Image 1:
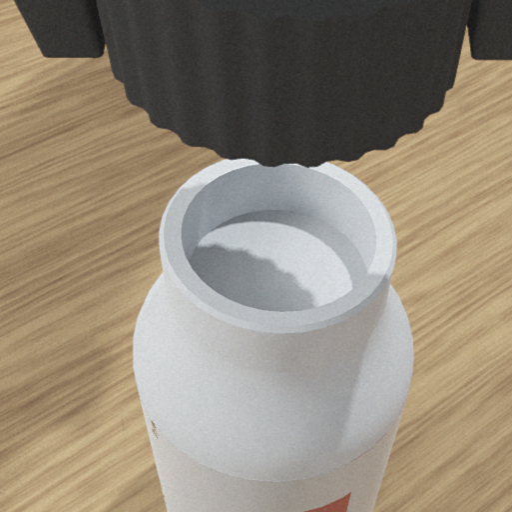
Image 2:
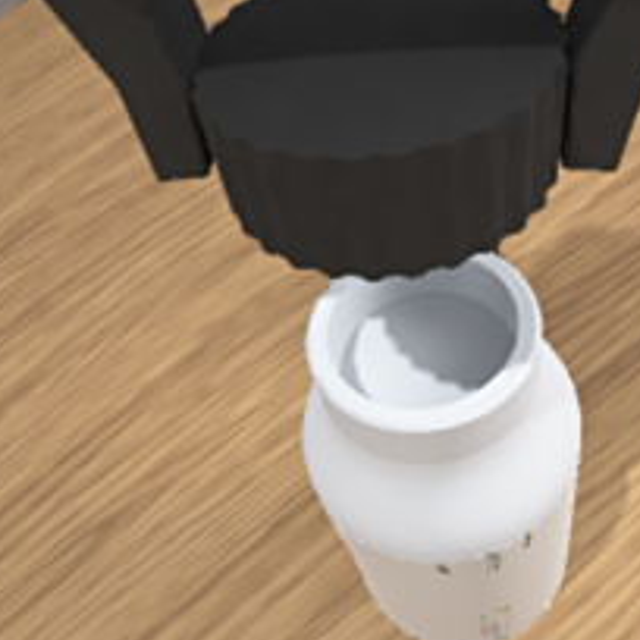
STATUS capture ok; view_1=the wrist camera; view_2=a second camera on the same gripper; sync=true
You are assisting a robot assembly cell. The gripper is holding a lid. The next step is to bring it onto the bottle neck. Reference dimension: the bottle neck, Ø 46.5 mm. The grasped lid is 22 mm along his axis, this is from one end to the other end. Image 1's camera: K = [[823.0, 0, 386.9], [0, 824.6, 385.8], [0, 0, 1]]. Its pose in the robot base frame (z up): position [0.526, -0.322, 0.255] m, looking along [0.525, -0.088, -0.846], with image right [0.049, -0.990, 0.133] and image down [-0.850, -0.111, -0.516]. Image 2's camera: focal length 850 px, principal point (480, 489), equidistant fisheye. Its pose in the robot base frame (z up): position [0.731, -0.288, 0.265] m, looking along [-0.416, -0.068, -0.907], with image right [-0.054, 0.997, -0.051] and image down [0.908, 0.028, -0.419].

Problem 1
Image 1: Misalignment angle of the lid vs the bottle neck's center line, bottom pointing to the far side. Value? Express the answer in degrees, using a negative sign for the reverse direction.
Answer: 1
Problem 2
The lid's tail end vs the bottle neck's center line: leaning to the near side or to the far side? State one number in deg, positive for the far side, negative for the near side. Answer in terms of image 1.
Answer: -1
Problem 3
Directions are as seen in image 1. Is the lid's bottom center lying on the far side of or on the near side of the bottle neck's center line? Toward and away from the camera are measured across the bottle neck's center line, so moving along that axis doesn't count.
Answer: near side
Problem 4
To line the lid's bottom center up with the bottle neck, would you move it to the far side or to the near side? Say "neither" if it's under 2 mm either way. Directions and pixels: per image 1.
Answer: neither
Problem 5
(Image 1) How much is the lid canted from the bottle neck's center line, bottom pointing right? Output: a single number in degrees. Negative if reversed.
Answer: 2
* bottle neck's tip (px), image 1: (280, 233)
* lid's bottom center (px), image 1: (286, 41)
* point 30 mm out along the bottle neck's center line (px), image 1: (284, 110)
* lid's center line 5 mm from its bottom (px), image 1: (286, 11)
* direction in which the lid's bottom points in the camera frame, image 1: [-0.10, 0.50, 0.86]
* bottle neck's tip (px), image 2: (421, 325)
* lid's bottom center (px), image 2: (391, 154)
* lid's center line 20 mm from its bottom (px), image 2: (378, 50)
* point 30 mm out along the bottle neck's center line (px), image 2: (402, 221)
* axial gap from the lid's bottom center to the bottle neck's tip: 44 mm
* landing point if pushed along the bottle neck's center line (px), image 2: (421, 320)
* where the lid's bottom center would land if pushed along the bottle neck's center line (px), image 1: (280, 237)
